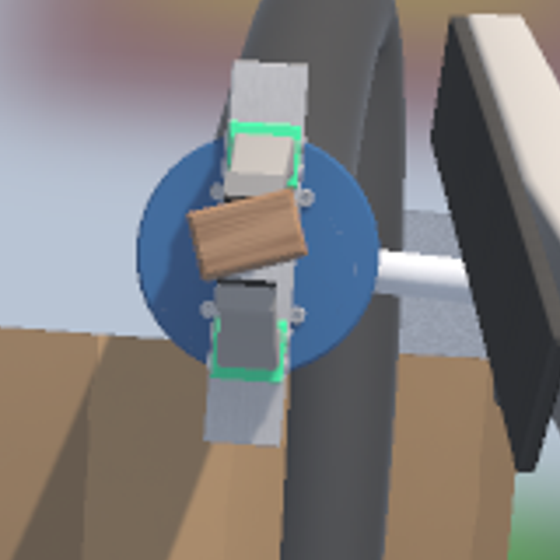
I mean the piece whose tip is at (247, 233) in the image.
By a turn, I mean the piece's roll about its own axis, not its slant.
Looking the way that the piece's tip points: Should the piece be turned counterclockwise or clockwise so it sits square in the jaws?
counterclockwise
